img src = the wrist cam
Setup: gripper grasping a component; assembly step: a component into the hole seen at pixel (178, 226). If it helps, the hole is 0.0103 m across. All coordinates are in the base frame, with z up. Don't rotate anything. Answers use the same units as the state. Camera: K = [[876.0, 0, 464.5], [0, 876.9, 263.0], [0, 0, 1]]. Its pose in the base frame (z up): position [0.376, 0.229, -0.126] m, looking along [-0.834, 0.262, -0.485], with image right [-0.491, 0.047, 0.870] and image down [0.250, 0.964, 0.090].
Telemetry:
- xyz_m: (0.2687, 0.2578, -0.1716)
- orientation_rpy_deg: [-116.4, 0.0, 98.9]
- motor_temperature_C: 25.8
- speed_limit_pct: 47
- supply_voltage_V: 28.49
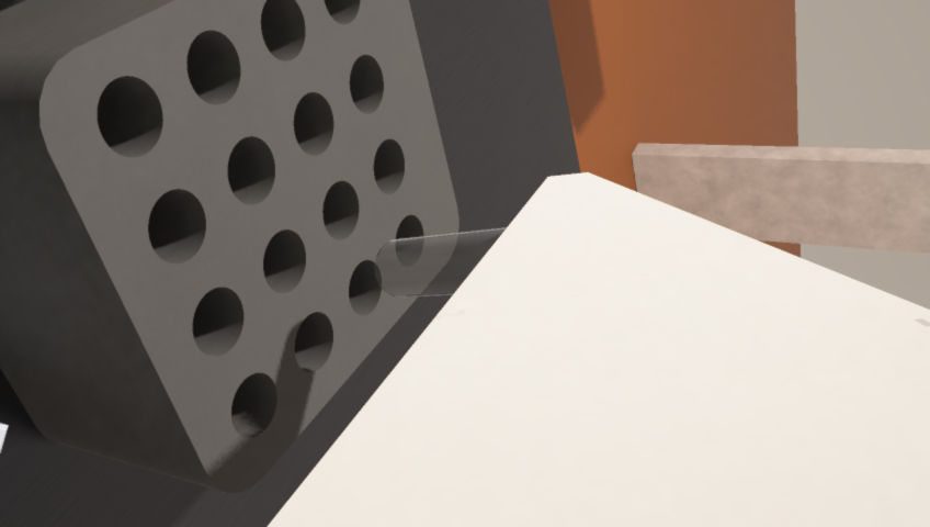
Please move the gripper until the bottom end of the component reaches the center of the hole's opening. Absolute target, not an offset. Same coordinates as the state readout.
(0.2955, 0.2463, -0.1884)

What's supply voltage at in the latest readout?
28.49 V

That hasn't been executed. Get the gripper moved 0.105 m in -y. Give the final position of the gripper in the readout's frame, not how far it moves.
(0.2687, 0.1528, -0.1716)
